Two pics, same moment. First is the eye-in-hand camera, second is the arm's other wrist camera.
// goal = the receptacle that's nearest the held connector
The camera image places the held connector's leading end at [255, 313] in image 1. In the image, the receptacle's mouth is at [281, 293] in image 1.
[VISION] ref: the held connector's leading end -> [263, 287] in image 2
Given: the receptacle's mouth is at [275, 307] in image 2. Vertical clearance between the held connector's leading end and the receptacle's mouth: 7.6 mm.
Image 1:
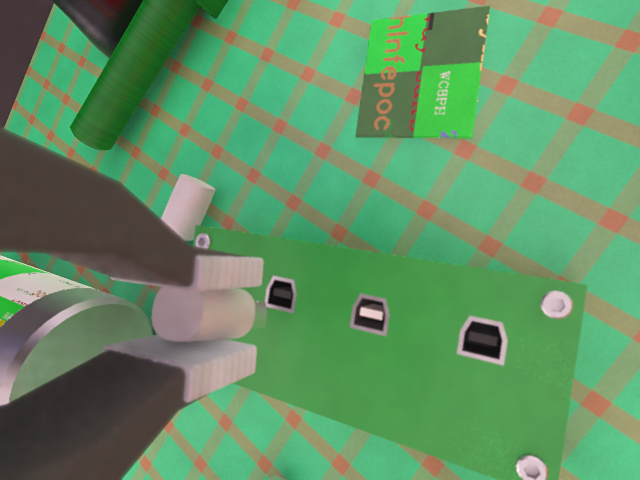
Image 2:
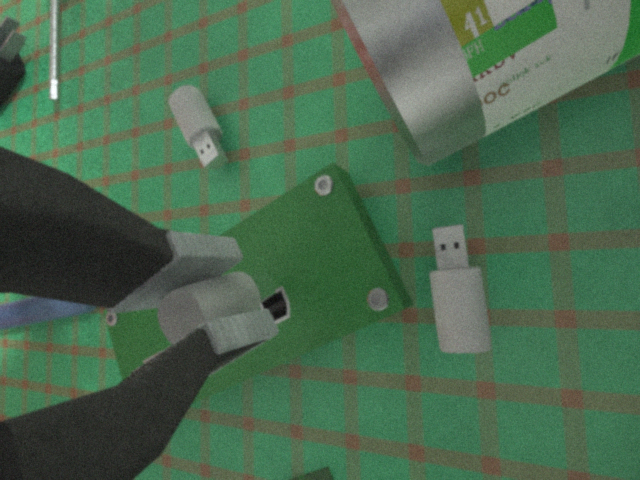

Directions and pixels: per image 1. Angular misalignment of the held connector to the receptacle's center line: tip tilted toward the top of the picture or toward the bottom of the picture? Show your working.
Tip at [255, 313]
30 mm back along its center line: [189, 311]
If it were straight, that would be at [179, 328]
The difference has a component of 15.3 px toward the top of the picture
At about 4.51 px/mm, that's 15.3 / 4.51 = 3.4 mm
Its rear end leans asin(3.4 / 30) = 7° that way, so its tip points toward the bottom of the picture
Answer: Down

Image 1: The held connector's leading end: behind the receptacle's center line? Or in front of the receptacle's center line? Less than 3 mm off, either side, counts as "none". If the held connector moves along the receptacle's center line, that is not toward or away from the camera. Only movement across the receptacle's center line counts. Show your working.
Image 1: tip at [255, 313], receptacle at [281, 293]
Image 2: tip at [263, 287], receptacle at [275, 307]
Let g be the gap along the axis, d the offset away from image 1's camera, and s the offset downward in image 1
s ≈ 4.6 mm
In image 1 it looks 8.1 mm out along the axis: 0.51 g + 0.86 d - 0.03 s = 8.1
In image 2 it looks 2.5 mm out along the axis: 0.53 g - 0.71 d + 0.47 s = 2.5
Solving: g = 7.5 mm, d = 5.1 mm
Answer: Behind

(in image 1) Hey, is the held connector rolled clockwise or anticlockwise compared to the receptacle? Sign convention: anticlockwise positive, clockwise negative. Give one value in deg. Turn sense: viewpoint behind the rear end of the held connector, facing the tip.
5
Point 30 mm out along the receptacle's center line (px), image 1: [217, 302]
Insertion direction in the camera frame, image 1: [0.41, 0.06, 0.91]
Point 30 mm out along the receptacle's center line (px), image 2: [212, 319]
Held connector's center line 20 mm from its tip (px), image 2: [221, 303]
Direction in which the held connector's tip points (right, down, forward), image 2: [0.40, -0.09, 0.91]
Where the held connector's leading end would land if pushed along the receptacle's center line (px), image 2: [276, 285]
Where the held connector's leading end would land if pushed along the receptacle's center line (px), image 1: [269, 310]

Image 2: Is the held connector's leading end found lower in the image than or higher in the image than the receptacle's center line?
Higher

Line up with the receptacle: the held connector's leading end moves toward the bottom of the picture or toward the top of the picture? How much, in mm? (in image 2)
6.7 mm down
